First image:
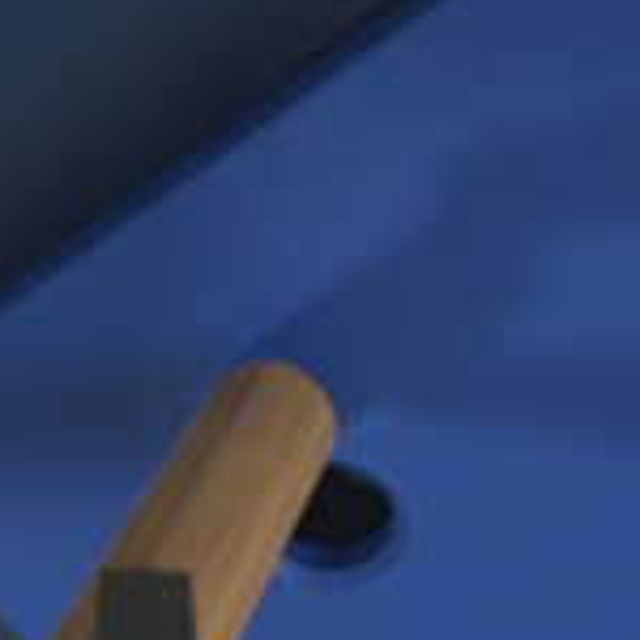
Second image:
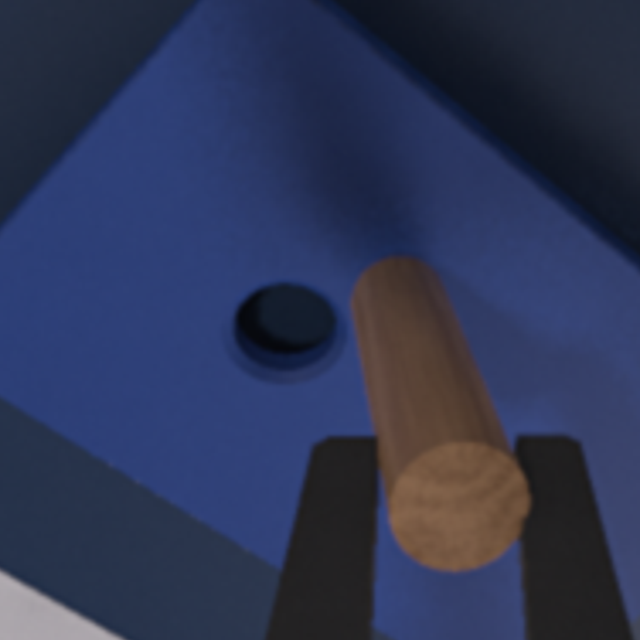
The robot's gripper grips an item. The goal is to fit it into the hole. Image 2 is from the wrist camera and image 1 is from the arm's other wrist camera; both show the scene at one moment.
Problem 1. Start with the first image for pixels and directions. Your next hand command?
Swing the item's tail end 11.8° right and 5.3° away from the camera, pivoting on its leading end. Shift the item 5 mm right and 13 mm away from the camera. Then push it straight in.
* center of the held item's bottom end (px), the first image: (270, 420)
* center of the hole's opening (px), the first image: (324, 526)
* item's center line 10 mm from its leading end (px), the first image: (232, 487)
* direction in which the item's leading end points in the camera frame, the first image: [0.35, -0.38, 0.86]
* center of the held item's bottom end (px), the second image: (399, 302)
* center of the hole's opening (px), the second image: (284, 333)
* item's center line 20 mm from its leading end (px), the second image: (422, 381)
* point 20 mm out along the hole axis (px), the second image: (273, 455)
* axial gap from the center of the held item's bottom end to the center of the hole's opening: 4 mm
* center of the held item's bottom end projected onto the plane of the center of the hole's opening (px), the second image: (397, 282)
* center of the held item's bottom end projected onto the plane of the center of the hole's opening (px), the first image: (274, 390)
